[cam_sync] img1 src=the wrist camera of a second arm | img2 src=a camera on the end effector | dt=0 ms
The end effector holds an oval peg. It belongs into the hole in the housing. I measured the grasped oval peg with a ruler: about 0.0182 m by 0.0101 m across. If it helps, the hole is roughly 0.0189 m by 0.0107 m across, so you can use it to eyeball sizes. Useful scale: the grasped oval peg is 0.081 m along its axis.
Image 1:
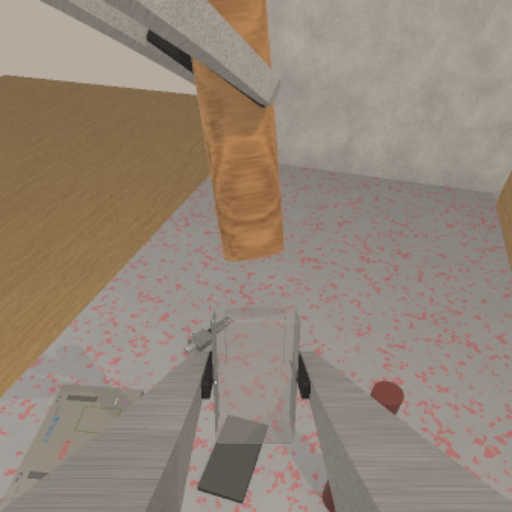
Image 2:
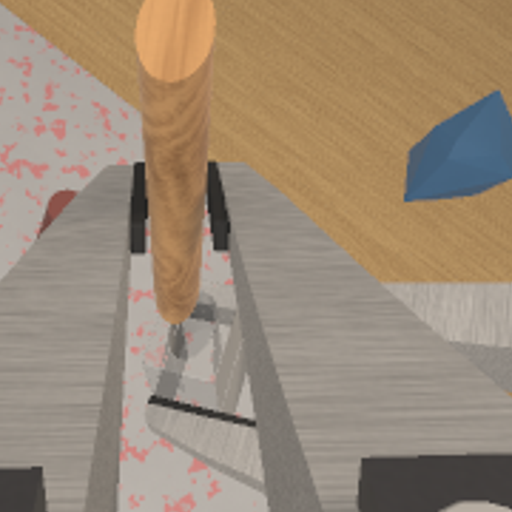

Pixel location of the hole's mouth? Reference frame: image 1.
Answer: (255, 311)
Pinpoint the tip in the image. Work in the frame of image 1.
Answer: (254, 253)
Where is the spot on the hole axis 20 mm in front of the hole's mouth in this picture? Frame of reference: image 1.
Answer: (255, 243)
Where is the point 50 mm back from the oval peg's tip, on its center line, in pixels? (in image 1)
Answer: (228, 32)
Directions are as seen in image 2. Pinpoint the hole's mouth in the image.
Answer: (193, 324)
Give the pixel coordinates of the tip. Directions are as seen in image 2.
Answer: (177, 285)
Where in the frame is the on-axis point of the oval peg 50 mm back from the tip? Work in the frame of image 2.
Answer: (176, 162)
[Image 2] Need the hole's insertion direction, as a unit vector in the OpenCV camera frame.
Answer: [0.11, 0.64, 0.76]
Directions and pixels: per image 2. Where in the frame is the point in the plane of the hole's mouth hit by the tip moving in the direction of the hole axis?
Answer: (184, 324)
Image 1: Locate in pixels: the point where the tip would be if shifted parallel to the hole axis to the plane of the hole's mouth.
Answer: (254, 309)
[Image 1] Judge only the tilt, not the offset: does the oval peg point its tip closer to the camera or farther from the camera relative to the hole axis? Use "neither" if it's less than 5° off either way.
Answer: farther
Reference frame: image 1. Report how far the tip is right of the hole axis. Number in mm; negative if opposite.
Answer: -0.4
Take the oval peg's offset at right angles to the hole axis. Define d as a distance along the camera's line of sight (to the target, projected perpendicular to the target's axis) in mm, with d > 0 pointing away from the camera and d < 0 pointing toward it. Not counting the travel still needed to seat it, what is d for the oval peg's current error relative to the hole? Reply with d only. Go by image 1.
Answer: 2.0
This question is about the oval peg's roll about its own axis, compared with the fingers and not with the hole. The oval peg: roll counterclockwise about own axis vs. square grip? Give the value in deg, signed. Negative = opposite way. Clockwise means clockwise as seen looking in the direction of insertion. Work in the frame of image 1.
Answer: -7.4
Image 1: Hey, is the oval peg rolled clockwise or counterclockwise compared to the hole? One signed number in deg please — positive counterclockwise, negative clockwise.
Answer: 11.9
